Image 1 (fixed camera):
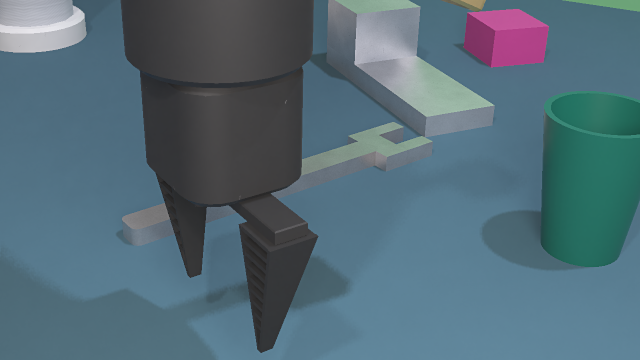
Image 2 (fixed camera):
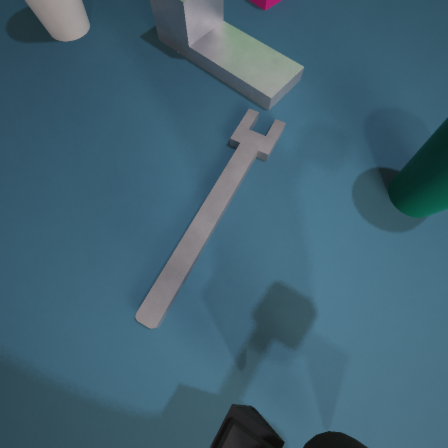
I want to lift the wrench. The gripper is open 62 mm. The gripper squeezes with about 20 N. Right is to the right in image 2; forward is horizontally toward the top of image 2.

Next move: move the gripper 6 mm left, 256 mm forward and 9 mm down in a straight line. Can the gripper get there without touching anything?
Yes.
